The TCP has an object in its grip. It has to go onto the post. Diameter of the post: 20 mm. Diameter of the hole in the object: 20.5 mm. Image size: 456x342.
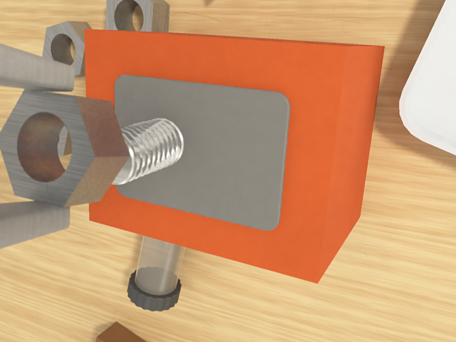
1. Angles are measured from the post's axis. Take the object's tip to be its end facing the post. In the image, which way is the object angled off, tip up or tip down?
Tip down
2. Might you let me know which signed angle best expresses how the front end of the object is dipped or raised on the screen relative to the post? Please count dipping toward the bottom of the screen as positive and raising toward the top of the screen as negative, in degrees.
+10°
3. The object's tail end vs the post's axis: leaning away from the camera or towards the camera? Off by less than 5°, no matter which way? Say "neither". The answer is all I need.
towards
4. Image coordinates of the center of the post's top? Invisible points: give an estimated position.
[110, 158]
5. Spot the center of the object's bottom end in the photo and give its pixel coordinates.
[82, 147]
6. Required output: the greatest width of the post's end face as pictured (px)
52
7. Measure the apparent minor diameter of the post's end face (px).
39
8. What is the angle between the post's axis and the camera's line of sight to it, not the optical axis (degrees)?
42
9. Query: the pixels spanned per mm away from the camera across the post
2.2
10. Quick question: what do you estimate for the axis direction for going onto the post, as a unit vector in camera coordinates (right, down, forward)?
[0.44, -0.23, 0.87]
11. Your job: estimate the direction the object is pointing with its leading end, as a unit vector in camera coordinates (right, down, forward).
[0.38, -0.04, 0.92]
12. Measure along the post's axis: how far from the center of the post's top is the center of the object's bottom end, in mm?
12.5 mm
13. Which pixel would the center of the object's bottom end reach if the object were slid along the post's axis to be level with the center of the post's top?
[108, 140]
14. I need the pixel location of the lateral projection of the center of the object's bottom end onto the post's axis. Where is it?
[85, 166]
